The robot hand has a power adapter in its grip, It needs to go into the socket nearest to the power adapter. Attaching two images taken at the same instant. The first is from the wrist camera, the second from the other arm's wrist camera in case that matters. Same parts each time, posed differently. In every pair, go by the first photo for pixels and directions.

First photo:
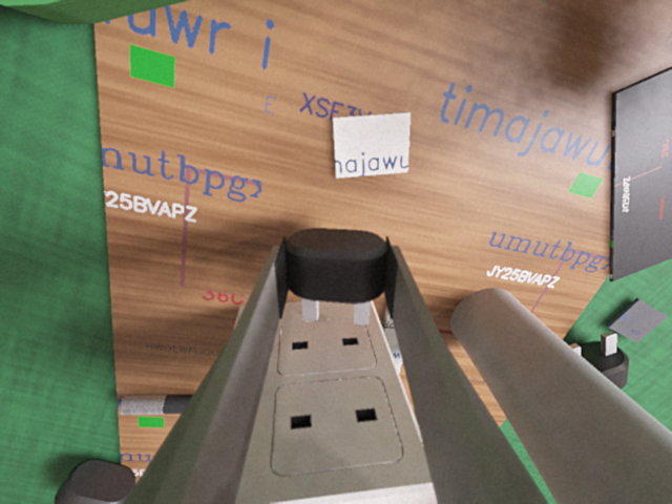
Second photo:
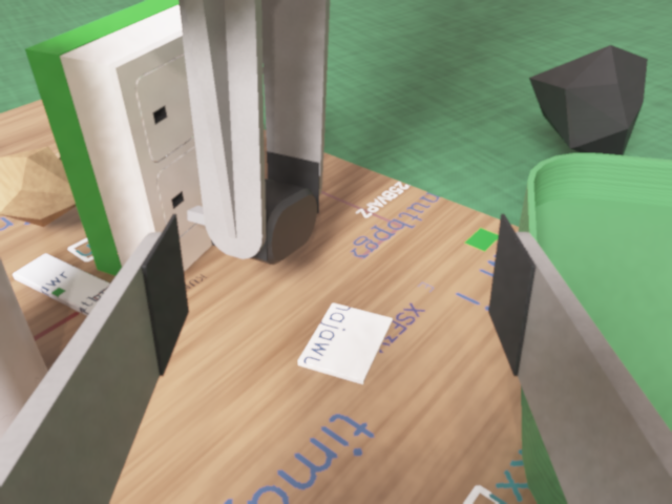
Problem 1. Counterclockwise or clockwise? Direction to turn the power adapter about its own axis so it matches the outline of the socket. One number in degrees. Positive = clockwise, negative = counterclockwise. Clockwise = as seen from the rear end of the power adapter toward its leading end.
-14
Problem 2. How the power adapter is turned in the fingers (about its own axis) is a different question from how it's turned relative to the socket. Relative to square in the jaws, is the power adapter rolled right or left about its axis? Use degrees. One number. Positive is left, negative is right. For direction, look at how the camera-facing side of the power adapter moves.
8
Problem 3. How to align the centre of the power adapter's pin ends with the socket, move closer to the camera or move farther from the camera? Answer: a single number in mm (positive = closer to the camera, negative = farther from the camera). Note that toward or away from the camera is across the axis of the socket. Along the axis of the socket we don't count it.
3
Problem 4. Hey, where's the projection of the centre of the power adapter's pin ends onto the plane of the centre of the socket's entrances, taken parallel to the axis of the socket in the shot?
(336, 337)
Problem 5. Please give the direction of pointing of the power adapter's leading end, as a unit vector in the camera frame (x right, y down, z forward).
[0.00, 0.89, 0.45]

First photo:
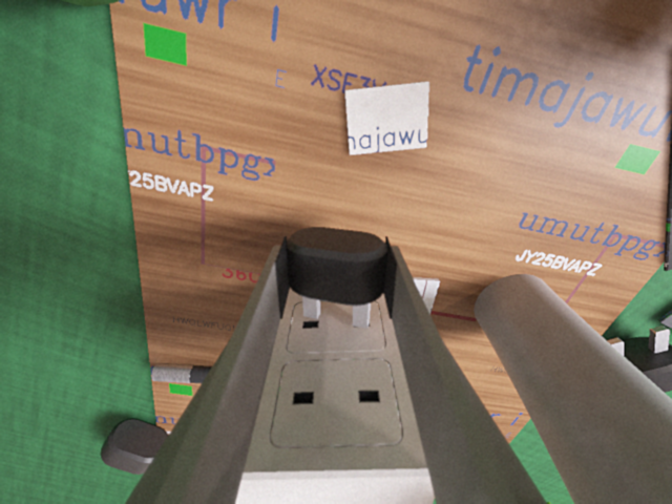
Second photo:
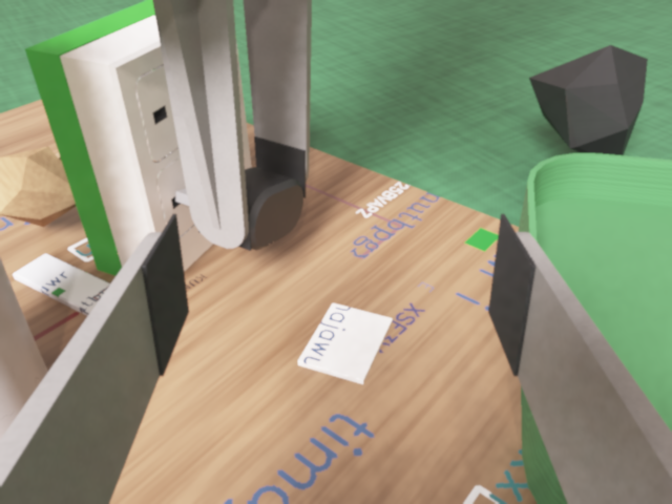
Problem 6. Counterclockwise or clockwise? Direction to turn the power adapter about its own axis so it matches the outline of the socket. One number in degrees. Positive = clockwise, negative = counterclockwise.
-17
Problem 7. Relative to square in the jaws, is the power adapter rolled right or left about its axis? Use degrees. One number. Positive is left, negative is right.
17
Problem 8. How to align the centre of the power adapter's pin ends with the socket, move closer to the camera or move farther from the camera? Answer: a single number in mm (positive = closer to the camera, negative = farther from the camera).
0
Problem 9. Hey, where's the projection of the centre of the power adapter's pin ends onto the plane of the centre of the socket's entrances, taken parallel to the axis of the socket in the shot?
(336, 323)
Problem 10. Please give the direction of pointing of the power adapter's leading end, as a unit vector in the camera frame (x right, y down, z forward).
[0.00, 0.89, 0.45]

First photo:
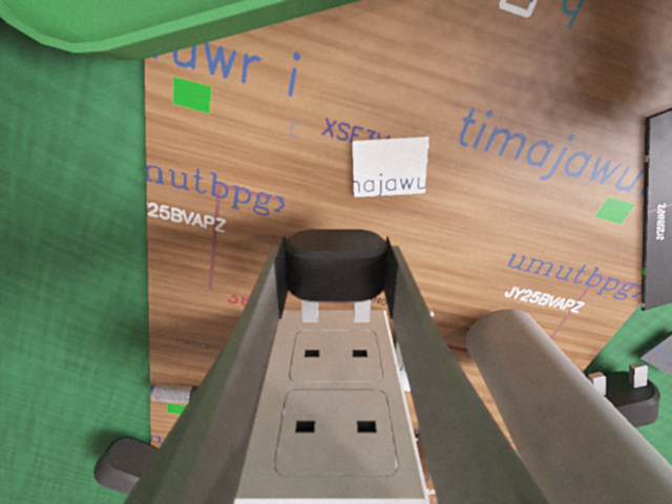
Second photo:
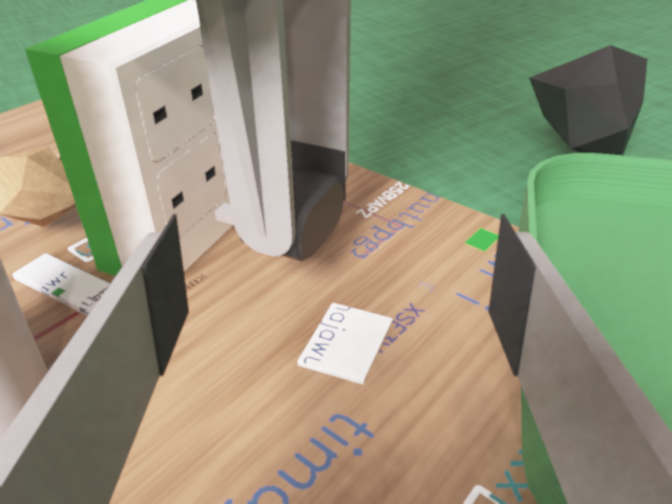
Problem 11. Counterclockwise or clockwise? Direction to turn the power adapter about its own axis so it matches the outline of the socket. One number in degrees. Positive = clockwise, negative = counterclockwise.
0
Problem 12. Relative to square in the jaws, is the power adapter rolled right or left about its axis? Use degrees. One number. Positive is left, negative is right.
0
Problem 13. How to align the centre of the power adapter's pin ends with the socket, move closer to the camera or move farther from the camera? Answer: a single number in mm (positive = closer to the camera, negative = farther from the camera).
0
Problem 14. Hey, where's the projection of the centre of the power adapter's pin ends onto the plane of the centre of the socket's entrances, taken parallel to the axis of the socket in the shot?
(335, 353)
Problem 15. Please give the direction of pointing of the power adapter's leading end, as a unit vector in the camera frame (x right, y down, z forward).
[0.00, 0.89, 0.45]

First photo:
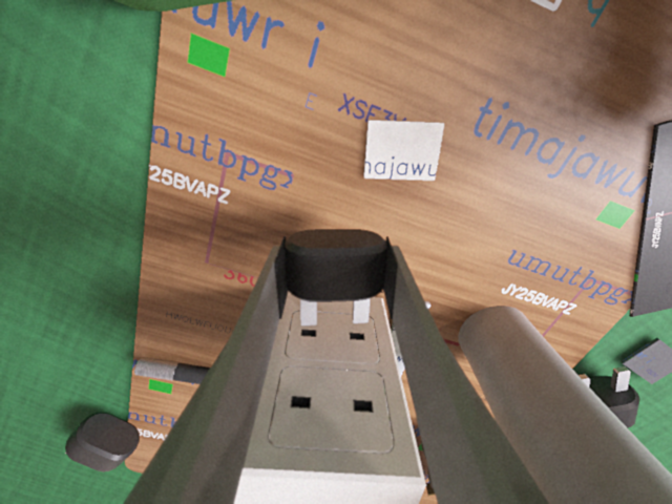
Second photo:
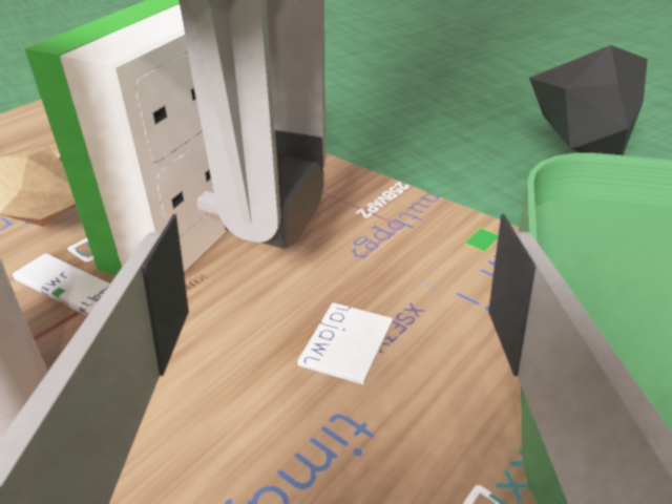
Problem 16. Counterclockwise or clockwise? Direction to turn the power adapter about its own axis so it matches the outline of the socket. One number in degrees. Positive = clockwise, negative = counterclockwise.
6
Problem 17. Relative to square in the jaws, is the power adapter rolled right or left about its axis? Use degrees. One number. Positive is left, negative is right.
-6
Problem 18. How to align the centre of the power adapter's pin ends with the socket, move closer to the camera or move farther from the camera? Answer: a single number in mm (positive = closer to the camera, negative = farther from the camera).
-4
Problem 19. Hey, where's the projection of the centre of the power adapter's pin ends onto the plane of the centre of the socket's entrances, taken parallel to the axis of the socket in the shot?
(332, 340)
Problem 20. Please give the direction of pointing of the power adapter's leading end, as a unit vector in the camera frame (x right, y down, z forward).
[-0.02, 0.92, 0.40]

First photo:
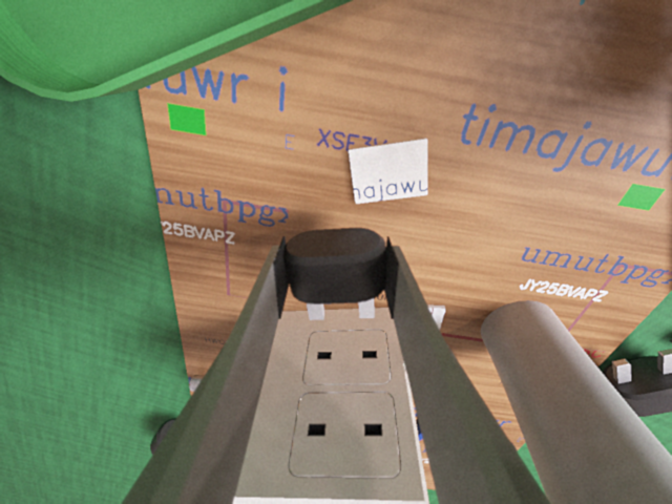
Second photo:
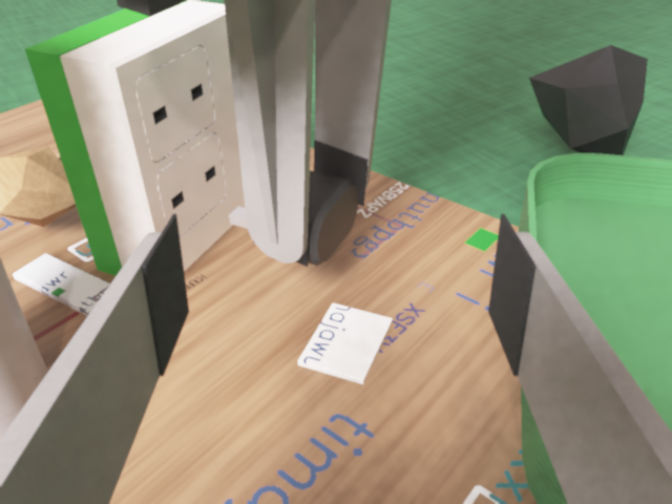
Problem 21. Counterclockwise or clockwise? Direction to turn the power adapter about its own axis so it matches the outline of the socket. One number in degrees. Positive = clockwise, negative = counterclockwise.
0
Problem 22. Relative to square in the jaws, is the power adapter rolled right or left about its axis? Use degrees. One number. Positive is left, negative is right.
3
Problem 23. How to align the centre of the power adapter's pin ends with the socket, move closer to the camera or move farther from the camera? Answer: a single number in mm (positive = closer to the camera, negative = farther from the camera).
0
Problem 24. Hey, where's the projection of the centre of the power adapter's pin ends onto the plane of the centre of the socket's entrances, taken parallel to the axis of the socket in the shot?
(346, 354)
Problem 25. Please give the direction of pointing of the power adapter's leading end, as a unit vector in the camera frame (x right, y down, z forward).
[0.10, 0.84, 0.53]
